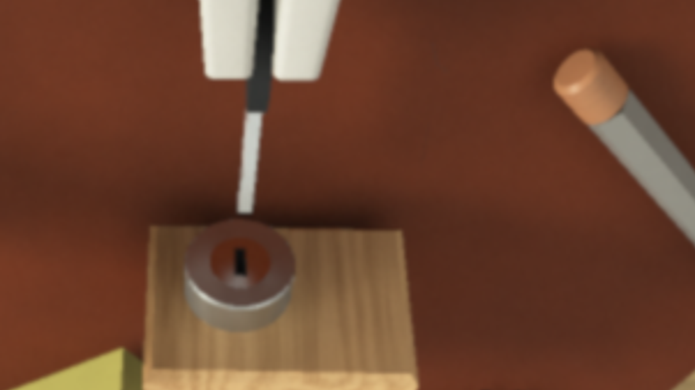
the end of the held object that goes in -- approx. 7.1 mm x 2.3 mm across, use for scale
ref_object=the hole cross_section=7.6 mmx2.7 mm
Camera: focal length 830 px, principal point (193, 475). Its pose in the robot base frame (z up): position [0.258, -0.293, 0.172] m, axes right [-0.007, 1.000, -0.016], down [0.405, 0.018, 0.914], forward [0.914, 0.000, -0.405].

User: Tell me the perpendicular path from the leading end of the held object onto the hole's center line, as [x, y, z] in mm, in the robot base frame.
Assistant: [0.0, -0.3, 5.4]
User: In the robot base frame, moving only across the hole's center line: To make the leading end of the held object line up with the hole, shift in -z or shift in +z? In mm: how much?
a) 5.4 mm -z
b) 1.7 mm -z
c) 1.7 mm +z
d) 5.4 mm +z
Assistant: d
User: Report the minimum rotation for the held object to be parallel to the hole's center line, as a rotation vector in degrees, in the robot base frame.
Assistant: [0, 0, 0]
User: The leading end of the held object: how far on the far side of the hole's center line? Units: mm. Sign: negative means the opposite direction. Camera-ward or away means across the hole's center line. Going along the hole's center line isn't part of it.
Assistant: 5.4
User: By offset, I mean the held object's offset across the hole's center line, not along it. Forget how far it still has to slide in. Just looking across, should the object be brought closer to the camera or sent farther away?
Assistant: closer
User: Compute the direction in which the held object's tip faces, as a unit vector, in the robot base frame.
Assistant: [1.00, 0.00, 0.00]
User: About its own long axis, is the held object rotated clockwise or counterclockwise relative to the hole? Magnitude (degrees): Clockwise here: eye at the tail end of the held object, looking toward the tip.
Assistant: 0 degrees
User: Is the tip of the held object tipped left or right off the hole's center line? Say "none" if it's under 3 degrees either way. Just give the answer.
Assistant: none
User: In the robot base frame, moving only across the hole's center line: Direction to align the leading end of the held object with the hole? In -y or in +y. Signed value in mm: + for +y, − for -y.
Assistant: -0.3
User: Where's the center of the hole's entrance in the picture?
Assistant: (240, 262)
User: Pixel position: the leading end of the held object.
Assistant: (244, 208)
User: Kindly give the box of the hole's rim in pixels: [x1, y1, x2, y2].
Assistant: [233, 247, 246, 276]
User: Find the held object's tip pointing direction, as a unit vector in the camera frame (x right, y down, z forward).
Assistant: [-0.01, 0.40, 0.91]
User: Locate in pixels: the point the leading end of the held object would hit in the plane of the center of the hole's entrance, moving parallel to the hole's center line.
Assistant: (241, 241)
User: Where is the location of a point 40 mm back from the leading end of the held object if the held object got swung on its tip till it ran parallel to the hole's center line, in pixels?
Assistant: (260, 35)
